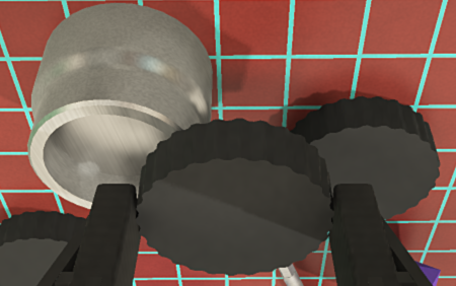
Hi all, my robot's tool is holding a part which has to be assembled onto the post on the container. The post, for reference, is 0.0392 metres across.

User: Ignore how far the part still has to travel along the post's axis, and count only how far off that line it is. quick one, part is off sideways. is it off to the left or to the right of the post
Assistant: to the right

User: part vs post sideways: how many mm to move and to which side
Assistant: 28.1 mm, left

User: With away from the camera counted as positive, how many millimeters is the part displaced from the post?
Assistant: 2.3 mm
